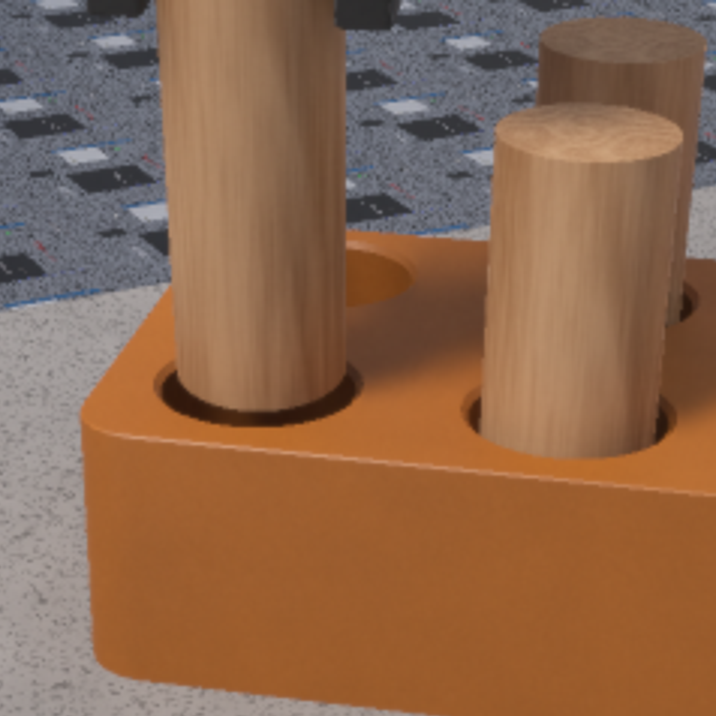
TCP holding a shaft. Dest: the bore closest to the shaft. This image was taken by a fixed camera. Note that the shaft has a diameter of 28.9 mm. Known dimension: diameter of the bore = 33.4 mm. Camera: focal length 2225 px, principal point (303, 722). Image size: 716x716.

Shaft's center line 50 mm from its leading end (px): (253, 87)
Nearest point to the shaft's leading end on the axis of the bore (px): (258, 371)
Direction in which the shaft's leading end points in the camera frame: [0.01, 0.77, 0.64]

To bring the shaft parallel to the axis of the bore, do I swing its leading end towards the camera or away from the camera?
Towards

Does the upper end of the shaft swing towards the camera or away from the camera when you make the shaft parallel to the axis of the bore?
Away

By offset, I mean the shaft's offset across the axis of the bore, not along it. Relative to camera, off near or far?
Far
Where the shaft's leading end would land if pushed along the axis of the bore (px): (261, 376)
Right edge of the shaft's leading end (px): (346, 363)
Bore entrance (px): (258, 383)

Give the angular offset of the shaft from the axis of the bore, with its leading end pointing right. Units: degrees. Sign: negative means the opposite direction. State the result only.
+1.1

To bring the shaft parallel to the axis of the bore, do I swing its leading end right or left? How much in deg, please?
Left, 1.1 deg
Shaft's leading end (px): (261, 365)
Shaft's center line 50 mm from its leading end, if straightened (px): (259, 71)
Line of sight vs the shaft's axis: 59.1 deg
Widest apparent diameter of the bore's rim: 195 px
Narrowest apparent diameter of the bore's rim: 80 px
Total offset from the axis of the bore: 3 mm
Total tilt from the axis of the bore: 7.6 deg
